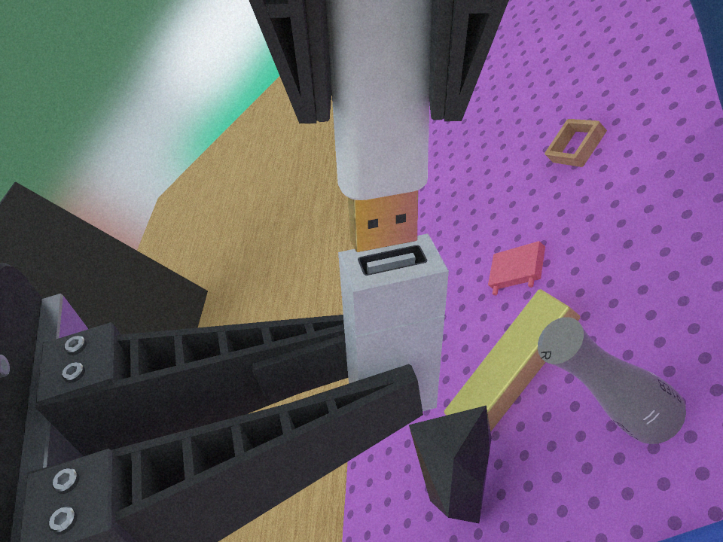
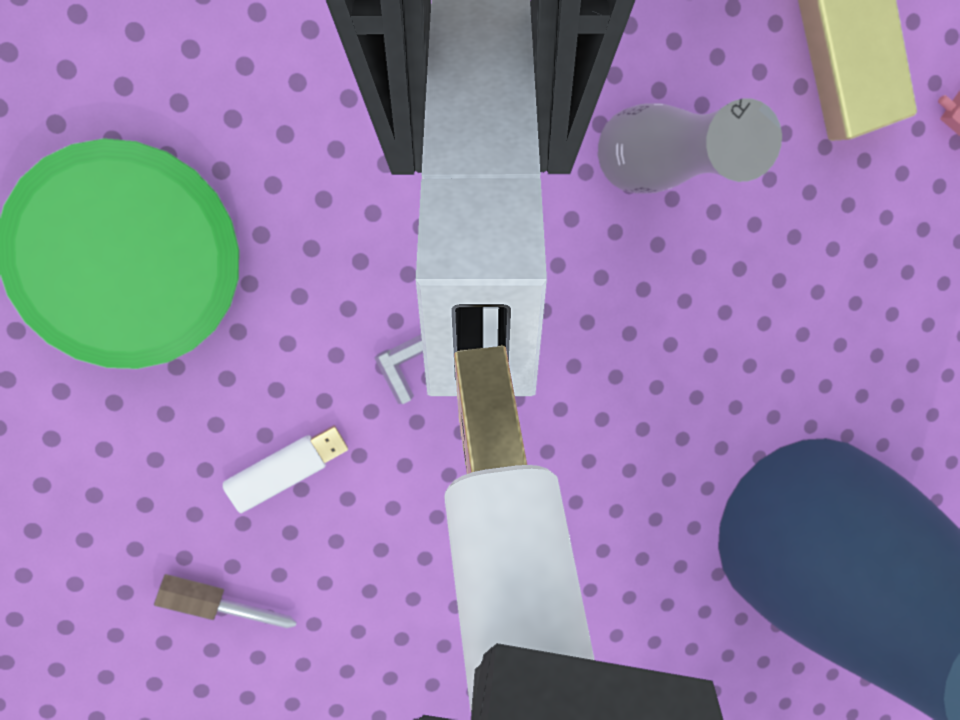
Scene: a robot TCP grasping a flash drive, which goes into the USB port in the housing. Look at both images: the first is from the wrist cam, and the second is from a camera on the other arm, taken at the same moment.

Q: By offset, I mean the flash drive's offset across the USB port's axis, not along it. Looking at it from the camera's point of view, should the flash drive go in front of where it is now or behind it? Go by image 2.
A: behind
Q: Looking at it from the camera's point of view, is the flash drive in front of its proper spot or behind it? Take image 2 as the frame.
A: front
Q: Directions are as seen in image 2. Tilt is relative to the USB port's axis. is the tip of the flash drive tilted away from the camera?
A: no
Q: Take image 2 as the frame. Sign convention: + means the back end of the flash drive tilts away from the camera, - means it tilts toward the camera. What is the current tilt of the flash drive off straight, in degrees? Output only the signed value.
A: +2
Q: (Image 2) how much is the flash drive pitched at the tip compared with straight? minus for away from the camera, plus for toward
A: +2°
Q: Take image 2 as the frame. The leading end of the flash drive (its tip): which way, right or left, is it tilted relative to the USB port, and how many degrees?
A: Left, 8°
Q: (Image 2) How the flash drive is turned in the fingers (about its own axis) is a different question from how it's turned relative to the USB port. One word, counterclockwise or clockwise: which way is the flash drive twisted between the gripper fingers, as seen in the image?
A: counterclockwise
